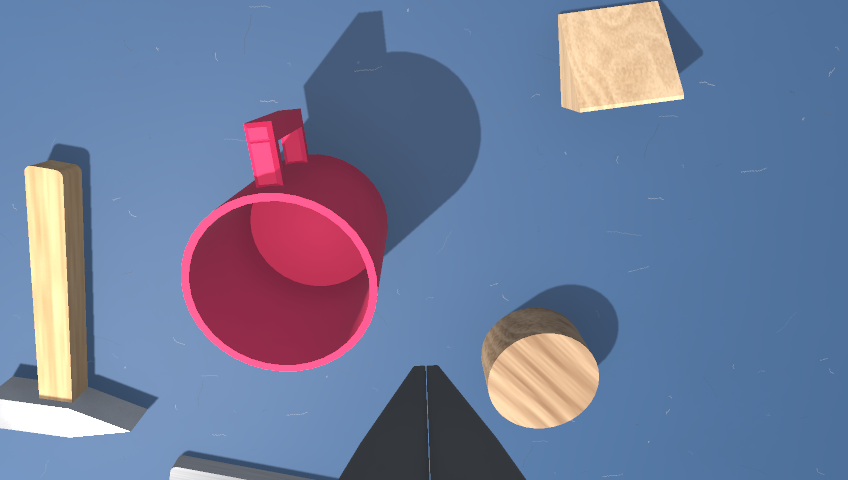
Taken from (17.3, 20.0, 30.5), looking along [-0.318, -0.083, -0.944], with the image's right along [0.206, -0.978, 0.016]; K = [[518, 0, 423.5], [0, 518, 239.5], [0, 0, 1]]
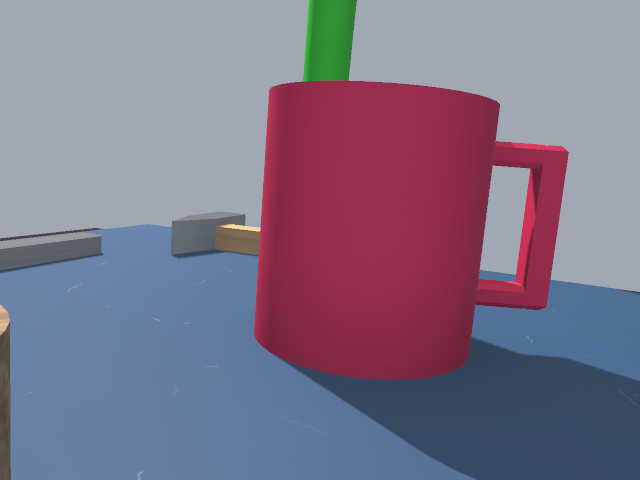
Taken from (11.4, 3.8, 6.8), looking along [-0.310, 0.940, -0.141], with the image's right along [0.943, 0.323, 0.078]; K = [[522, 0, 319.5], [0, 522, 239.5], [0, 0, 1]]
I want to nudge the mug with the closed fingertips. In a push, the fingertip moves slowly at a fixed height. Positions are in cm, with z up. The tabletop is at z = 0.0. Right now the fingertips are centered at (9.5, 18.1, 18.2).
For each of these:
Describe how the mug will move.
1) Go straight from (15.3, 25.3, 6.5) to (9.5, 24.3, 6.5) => It slides along with almost no turn.
